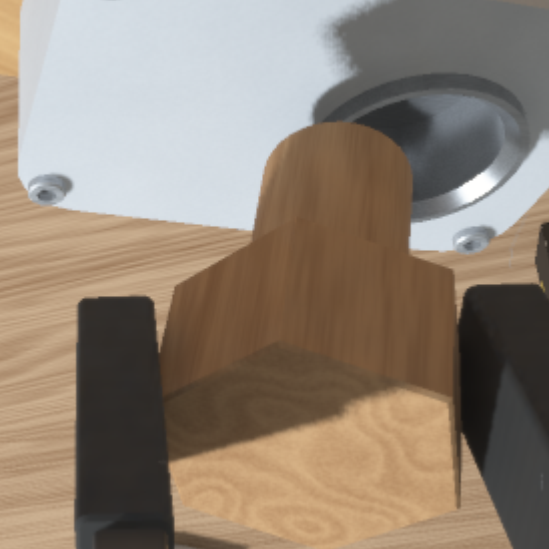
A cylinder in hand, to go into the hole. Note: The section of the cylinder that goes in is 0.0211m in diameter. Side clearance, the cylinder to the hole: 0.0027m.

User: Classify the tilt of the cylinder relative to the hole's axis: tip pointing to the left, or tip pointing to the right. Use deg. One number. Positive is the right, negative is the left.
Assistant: +8
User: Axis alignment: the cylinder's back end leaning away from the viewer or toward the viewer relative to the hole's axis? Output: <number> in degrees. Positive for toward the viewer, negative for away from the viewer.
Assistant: +17
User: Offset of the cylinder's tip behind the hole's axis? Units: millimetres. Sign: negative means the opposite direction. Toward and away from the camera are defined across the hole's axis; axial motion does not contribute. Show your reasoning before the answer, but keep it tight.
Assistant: Tip at (336, 182), hole at (415, 162)
Gap along the axis ≈ 8.4 mm
Pushed straight in, it lands at (329, 136)
Its miss has a component of 43.4 px toward the viewer
Scale that way ≈ 4.06 px/mm
Offset = 43.4 / 4.06 = 10.7 mm
Final answer: -10.7
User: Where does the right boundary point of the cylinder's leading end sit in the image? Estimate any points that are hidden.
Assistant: (412, 174)
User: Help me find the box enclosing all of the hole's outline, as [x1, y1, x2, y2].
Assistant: [327, 104, 506, 213]
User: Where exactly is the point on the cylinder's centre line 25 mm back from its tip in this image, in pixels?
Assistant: (322, 304)
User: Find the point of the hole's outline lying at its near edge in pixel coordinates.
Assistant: (409, 107)
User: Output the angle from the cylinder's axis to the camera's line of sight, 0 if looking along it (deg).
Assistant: 39 degrees
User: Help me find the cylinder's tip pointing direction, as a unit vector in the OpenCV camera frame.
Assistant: [0.21, -0.74, 0.64]
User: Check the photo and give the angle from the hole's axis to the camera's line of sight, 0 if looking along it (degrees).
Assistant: 54 degrees
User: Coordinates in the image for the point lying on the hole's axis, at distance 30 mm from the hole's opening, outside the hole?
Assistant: (448, 334)
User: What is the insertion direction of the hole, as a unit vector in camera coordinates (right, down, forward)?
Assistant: [-0.02, -0.89, 0.46]
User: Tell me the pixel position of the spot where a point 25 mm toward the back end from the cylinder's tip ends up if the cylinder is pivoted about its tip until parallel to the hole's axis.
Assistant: (358, 334)
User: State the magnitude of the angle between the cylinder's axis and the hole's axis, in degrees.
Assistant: 19 degrees
